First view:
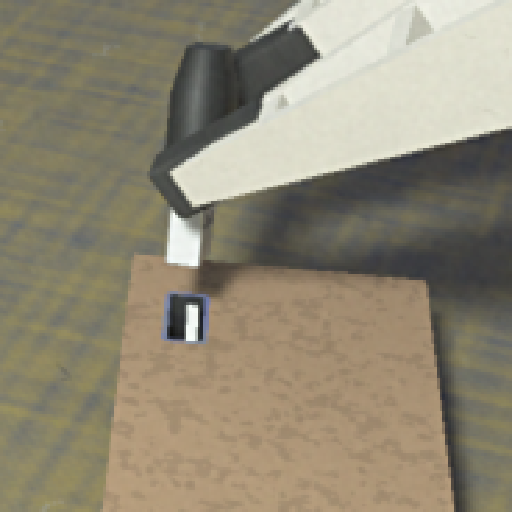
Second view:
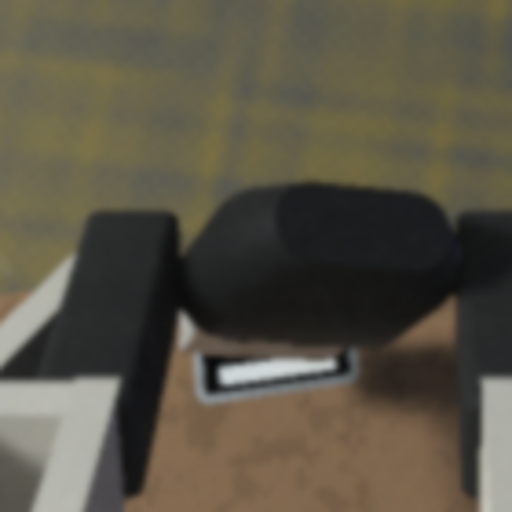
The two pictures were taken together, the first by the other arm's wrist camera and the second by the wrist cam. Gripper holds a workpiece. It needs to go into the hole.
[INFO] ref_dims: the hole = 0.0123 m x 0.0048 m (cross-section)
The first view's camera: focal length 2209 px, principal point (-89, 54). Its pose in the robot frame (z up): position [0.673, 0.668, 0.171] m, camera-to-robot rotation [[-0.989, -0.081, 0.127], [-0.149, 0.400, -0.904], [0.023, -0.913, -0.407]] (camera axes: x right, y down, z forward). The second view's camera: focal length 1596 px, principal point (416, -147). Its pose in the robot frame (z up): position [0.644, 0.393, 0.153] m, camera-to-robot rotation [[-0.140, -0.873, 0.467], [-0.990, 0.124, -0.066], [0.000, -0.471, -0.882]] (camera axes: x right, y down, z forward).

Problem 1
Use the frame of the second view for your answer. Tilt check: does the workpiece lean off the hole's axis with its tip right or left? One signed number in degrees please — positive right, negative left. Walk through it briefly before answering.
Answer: Tip at (255, 329)
20 mm back along its center line: (325, 262)
If it were straight, that would be at (229, 267)
The difference has a component of 94.8 px right
At about 14.63 px/mm, that's 94.8 / 14.63 = 6.5 mm
Its tail end leans asin(6.5 / 20) = 19° that way, so its tip points left
Answer: -19

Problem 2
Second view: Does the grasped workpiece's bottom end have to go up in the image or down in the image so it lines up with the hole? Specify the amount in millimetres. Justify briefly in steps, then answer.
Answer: Tip at (255, 329), hole at (275, 355)
Gap along the axis ≈ 9.6 mm
Pushed straight in, it lands at (265, 353)
Its miss has a component of 2.7 px up in the image
Scale that way ≈ 12.22 px/mm
Offset = 2.7 / 12.22 = 0.2 mm
Answer: 0.2 mm down

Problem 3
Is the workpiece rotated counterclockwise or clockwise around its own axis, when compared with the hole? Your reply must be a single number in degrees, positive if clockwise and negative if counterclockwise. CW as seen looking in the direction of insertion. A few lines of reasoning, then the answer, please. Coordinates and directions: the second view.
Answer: Across its tip, its midline runs from (180, 323) to (328, 334)
Matched to the hole, that would run from (180, 334) to (328, 323)
So it's rolled about 8° clockwise
Answer: +8

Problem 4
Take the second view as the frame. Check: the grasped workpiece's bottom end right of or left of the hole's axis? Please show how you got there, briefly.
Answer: Tip at (255, 329), hole at (275, 355)
Gap along the axis ≈ 9.6 mm
Pushed straight in, it lands at (265, 353)
Its miss has a component of 9.9 px left
Scale that way ≈ 11.86 px/mm
Offset = 9.9 / 11.86 = 0.8 mm
Answer: left

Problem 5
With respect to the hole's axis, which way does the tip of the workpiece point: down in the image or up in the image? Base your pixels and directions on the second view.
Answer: down
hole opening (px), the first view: (186, 317)
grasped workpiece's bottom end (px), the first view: (188, 258)
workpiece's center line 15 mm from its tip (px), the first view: (199, 149)
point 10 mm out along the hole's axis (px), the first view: (191, 253)
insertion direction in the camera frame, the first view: [-0.02, 0.91, 0.41]
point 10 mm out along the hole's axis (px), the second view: (265, 331)
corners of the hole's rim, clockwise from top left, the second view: (200, 337), (344, 316), (351, 374), (204, 396)
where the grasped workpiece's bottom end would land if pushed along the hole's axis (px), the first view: (183, 320)
